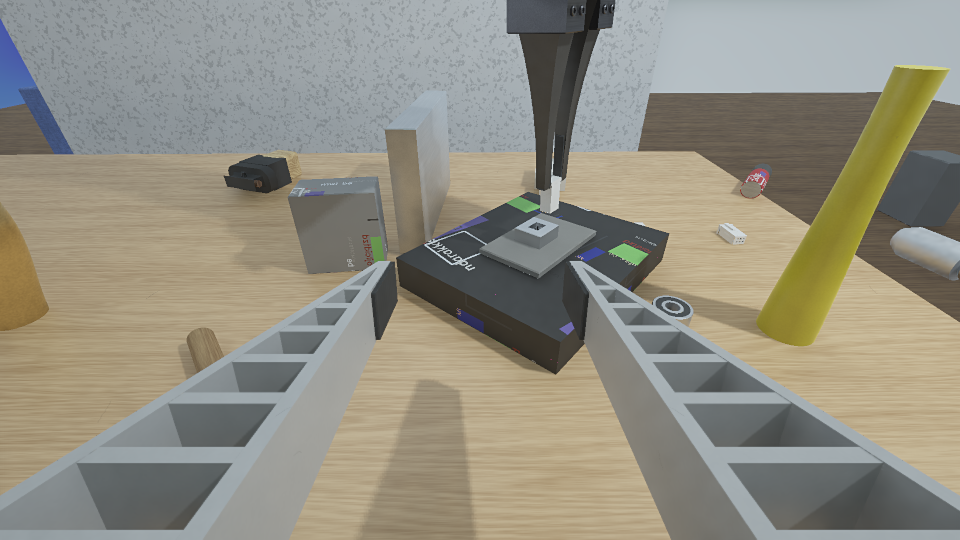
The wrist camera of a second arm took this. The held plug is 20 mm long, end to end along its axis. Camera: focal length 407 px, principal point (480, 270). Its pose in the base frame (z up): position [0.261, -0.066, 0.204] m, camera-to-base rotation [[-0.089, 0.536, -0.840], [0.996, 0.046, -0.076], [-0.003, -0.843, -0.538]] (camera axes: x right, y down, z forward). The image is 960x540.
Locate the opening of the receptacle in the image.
(537, 226)
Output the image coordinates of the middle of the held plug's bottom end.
(549, 209)
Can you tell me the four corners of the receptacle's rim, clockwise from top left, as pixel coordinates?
(527, 227), (536, 222), (546, 225), (537, 230)
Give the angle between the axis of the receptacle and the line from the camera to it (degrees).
63.8°
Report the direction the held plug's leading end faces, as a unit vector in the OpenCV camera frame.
[0.03, 0.84, 0.54]
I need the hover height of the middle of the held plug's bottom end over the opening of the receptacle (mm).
14 mm
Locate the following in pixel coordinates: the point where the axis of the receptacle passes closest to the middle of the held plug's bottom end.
(538, 206)
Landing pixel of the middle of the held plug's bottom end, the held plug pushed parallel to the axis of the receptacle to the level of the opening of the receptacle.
(547, 229)
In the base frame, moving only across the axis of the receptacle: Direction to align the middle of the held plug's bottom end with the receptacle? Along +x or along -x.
-x
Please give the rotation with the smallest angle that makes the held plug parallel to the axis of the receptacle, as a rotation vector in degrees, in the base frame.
[-2, 0, 0]
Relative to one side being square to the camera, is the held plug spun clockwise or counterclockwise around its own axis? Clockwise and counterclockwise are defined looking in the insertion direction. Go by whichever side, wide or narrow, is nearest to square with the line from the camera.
clockwise
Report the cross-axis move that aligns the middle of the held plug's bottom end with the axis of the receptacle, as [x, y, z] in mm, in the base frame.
[-4.4, -6.5, 0.0]
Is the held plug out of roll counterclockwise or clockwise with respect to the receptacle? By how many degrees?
Can't tell exactly from this view: probably between 15.0° clockwise and 15.0° counterclockwise. A closer look or another angle would help.
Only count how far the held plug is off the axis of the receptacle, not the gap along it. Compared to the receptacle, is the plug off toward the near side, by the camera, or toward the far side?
Toward the near side, 4 mm.
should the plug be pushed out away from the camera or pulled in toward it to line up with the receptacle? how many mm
pushed out away from the camera, 4 mm
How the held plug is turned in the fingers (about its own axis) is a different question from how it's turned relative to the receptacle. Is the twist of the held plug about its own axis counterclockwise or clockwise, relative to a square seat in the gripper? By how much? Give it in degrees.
Hard to tell from this view: probably between 7.0° clockwise and 23.0° counterclockwise. A closer look or another angle would help.
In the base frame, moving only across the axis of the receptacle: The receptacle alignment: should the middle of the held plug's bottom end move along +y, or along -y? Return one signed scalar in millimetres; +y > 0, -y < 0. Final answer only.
-7
